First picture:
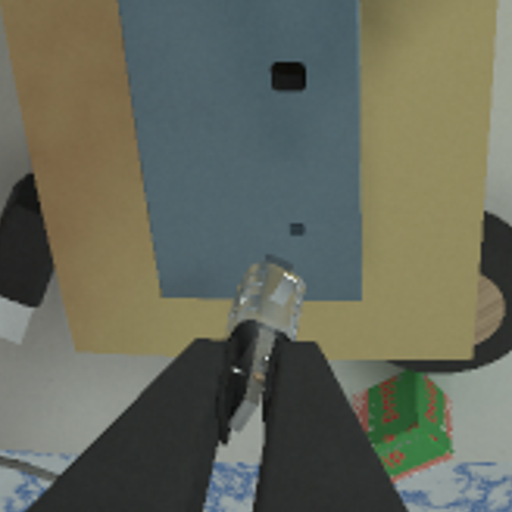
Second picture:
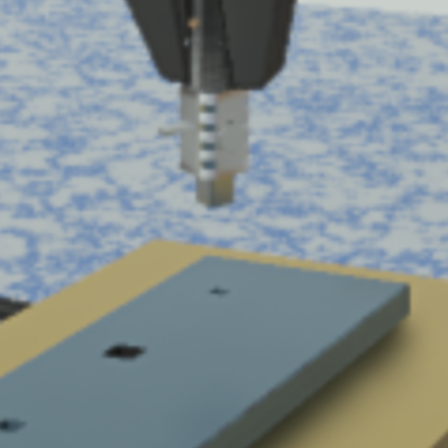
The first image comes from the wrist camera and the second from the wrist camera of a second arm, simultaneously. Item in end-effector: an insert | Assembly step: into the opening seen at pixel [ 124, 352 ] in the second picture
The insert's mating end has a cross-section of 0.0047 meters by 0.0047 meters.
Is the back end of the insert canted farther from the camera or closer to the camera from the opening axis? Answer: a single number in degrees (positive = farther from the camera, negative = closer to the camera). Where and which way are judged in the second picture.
-6
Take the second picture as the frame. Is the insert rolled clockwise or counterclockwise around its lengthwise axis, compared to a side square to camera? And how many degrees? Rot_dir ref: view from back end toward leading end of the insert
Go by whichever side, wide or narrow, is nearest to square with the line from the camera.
Can't tell exactly from this view: somewhere between 23° counterclockwise and 81° counterclockwise. I'd look again from closer, or from another side.
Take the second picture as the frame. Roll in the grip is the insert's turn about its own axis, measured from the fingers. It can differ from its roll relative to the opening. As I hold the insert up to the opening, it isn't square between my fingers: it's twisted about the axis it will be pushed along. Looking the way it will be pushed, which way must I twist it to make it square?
Counterclockwise
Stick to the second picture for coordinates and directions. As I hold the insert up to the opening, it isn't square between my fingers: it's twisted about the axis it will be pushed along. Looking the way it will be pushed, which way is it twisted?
Clockwise
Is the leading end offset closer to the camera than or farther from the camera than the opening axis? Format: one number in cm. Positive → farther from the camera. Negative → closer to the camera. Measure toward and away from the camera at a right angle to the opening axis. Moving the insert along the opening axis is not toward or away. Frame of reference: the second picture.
+2.12
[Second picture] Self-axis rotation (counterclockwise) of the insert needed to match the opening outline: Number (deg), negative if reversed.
+28
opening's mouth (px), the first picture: x=288, y=76
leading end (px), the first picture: x=275, y=268
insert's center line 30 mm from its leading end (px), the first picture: x=246, y=398
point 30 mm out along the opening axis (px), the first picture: x=272, y=195
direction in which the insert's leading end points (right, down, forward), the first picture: [0.05, -0.42, 0.91]
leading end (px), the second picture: x=214, y=201
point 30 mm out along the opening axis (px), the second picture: x=120, y=149
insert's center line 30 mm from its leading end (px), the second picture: x=214, y=13
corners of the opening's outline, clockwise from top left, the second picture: x=99, y=355, x=117, y=343, x=149, y=349, x=131, y=360
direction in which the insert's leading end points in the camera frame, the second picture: [0.01, 0.95, 0.32]
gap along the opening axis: 1.63 cm
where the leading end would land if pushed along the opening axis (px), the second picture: x=215, y=303
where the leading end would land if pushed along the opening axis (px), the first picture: x=282, y=204
